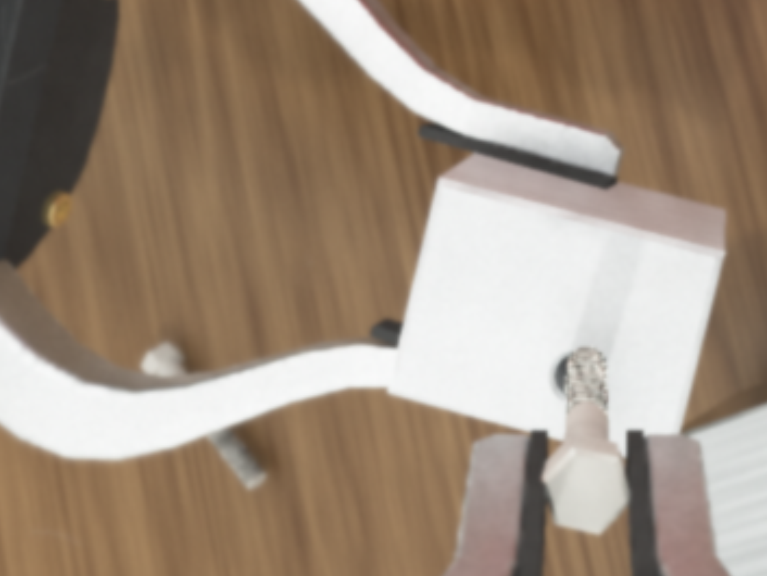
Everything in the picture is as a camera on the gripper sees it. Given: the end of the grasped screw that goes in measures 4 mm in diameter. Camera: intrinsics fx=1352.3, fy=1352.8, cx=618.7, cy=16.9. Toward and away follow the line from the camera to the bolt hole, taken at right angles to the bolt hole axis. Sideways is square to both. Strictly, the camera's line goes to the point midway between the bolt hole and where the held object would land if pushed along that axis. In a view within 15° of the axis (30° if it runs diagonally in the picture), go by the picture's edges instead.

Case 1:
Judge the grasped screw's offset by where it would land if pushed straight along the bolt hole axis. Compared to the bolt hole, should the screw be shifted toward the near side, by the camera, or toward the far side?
Toward the far side, 2 mm.

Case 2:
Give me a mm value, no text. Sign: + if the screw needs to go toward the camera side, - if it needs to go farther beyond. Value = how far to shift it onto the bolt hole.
-2

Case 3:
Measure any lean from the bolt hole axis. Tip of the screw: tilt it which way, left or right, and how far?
6° to the right

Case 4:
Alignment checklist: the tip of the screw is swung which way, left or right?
left
